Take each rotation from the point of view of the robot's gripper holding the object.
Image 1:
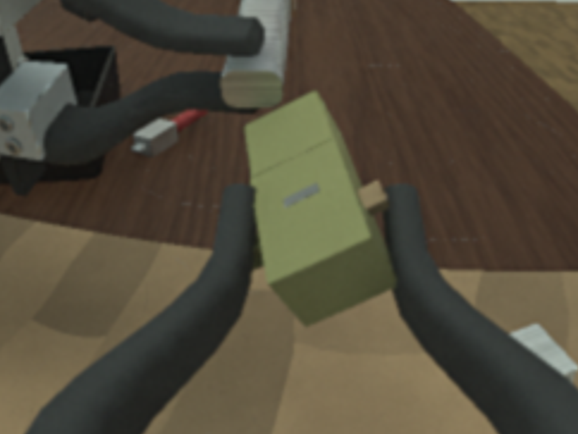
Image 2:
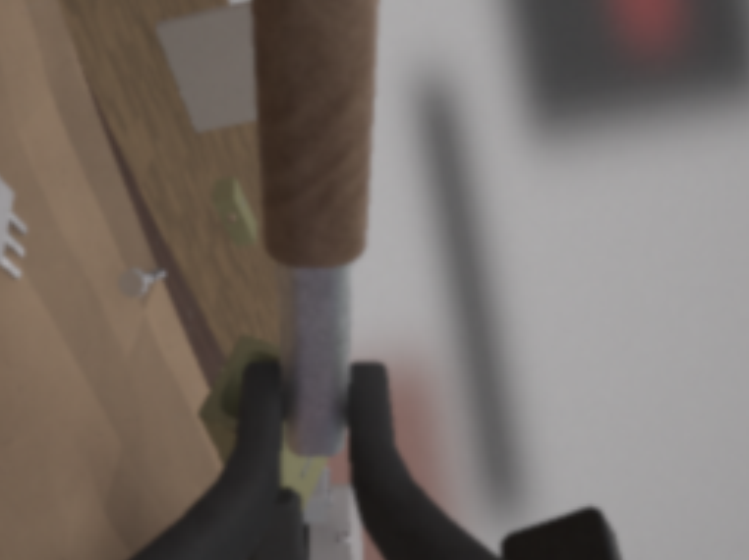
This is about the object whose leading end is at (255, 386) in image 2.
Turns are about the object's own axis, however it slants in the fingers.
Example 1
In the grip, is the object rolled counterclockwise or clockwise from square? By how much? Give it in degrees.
Counterclockwise, 25°
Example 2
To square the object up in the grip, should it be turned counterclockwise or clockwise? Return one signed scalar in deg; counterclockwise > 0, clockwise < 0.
-25
